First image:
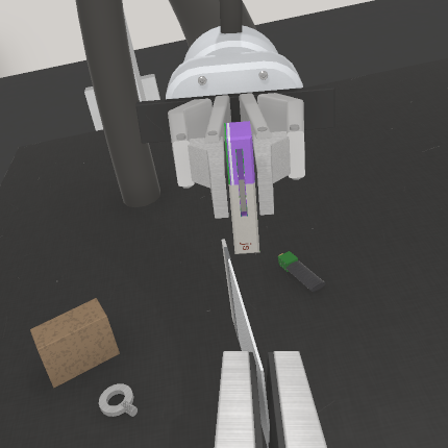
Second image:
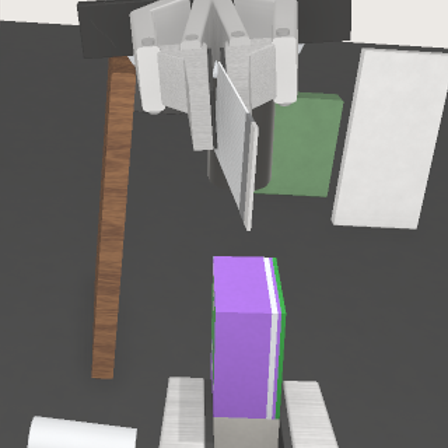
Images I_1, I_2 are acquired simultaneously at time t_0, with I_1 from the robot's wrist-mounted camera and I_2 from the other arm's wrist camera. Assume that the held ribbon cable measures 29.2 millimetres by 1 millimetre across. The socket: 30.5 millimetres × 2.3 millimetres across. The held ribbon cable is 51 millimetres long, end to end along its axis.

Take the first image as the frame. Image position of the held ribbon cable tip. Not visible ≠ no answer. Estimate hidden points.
(228, 279)

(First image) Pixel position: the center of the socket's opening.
(241, 183)

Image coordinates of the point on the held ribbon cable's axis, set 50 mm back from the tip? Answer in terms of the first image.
(267, 416)

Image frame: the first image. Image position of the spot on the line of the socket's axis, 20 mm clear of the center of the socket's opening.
(244, 209)

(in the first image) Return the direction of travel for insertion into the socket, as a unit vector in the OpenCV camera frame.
[0.02, -0.41, 0.91]

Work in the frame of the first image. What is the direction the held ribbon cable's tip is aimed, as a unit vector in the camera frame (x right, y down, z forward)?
[-0.13, -0.40, 0.91]

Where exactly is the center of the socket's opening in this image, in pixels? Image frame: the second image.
(240, 350)

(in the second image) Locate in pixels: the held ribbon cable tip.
(252, 180)

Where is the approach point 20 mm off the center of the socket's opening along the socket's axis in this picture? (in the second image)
(235, 284)

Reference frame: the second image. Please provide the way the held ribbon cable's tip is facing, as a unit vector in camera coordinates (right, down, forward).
[0.08, 0.36, -0.93]

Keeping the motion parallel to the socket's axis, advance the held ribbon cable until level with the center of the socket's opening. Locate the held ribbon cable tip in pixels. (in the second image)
(277, 345)

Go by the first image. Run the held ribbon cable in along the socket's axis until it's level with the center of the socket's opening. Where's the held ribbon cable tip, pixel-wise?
(225, 182)

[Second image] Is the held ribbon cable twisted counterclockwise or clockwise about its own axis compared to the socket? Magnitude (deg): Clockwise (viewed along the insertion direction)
counterclockwise, 1.8°

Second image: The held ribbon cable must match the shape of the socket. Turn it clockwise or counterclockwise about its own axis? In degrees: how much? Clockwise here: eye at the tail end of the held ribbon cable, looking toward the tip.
clockwise, 1.8°

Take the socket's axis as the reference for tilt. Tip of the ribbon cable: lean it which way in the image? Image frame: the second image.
Left

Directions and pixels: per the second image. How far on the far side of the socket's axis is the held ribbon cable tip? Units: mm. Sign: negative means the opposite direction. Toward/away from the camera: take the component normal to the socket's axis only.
-0.5

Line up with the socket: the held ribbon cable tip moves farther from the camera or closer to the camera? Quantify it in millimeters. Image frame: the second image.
farther, 0.5 mm

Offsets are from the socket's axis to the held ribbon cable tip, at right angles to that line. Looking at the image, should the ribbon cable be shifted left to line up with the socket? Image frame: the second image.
Yes

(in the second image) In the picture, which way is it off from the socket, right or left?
right

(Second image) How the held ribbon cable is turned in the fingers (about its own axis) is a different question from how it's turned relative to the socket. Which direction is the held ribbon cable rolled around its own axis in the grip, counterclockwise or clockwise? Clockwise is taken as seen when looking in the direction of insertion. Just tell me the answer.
counterclockwise

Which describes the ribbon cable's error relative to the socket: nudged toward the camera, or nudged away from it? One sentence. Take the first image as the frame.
It's nudged toward the camera.

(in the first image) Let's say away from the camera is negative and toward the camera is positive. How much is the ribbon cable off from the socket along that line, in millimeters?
+1.2 mm
